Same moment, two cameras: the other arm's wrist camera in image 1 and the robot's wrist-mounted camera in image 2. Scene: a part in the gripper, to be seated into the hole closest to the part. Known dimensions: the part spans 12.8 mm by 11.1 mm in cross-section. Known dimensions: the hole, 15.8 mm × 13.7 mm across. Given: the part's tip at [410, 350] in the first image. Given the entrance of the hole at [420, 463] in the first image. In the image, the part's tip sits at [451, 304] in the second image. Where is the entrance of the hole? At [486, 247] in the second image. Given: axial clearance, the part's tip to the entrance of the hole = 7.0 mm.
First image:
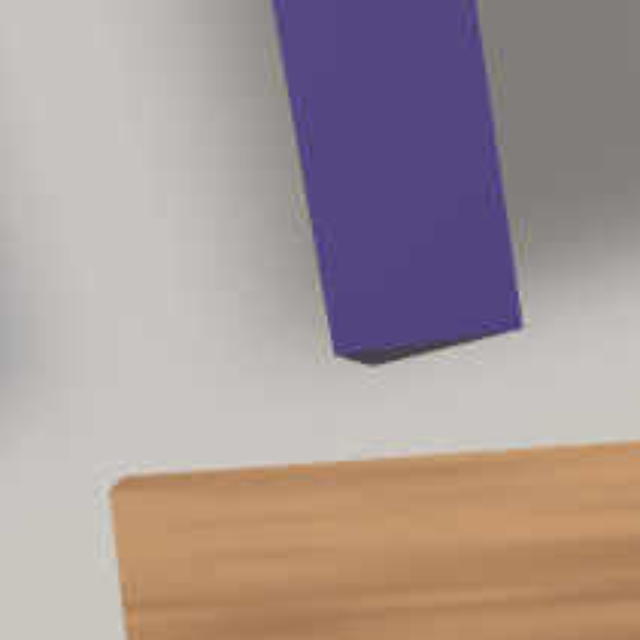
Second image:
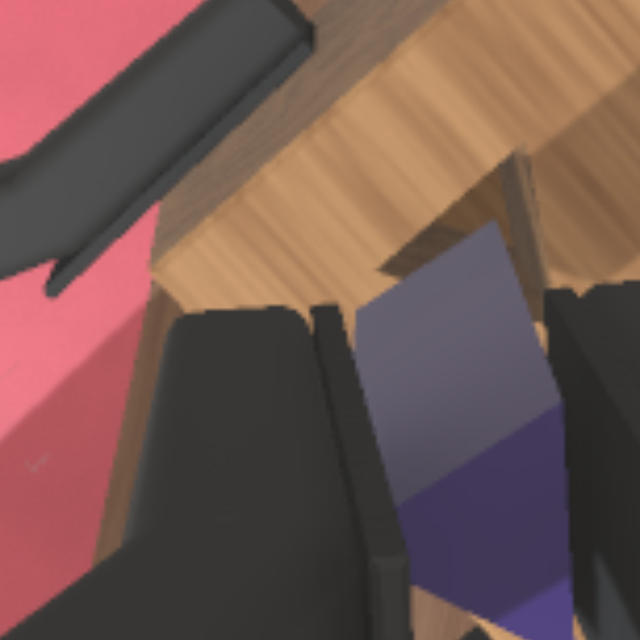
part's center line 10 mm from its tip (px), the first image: [383, 184]
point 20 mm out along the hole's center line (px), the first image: [399, 145]
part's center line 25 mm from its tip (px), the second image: [461, 365]
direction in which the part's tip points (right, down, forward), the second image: [0.09, -0.19, 0.98]
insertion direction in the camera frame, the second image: [0.02, -0.26, 0.96]
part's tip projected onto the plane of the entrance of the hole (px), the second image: [443, 283]
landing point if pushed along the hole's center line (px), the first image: [417, 462]
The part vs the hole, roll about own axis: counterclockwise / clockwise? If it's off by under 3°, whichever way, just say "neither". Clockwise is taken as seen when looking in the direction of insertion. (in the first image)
clockwise
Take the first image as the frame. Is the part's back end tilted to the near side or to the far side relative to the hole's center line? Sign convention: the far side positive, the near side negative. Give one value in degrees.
0
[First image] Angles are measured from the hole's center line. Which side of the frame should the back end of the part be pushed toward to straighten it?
Right
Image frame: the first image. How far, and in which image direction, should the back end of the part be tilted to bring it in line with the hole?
6° to the right
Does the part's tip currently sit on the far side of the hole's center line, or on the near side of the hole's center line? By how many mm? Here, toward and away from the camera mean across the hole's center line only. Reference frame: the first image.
4.5 mm to the near side
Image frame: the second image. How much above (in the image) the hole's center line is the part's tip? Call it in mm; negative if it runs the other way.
-2.9
